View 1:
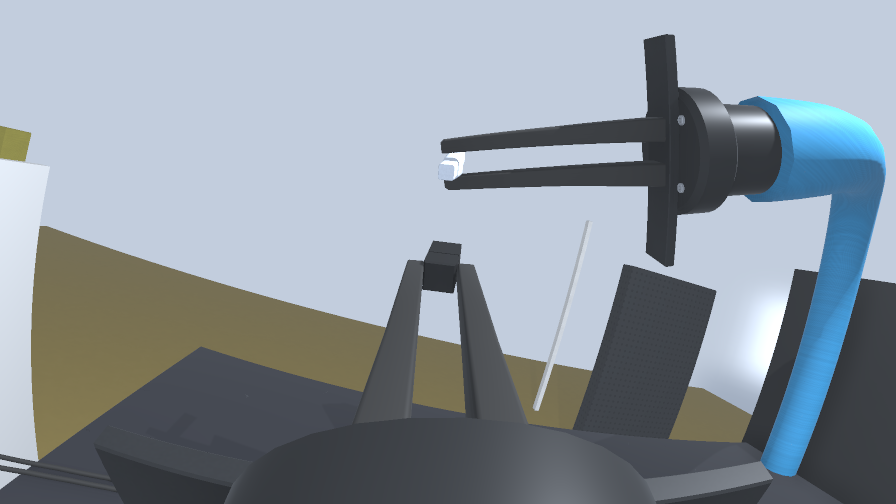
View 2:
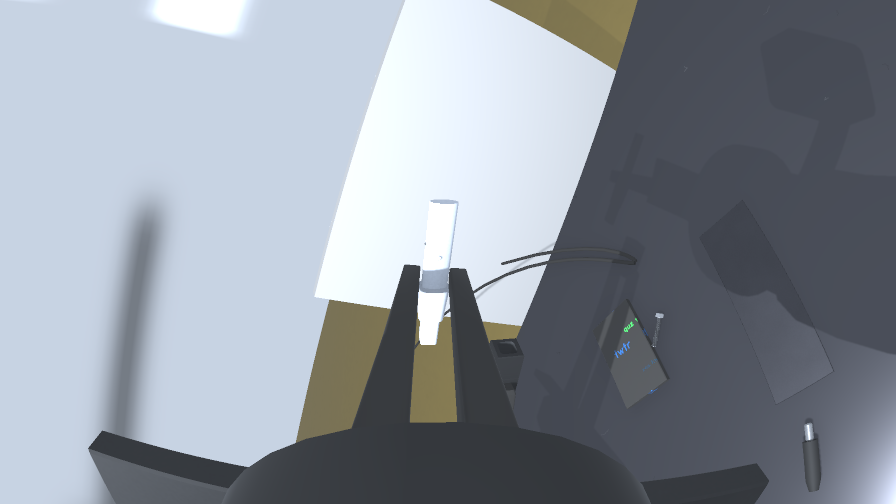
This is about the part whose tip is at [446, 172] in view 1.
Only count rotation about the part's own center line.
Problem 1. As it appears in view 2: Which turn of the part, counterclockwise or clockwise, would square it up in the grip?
Clockwise
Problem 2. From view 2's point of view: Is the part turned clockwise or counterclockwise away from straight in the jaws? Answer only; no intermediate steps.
Counterclockwise
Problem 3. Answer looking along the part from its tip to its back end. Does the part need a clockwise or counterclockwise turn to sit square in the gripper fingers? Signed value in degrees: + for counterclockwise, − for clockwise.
10
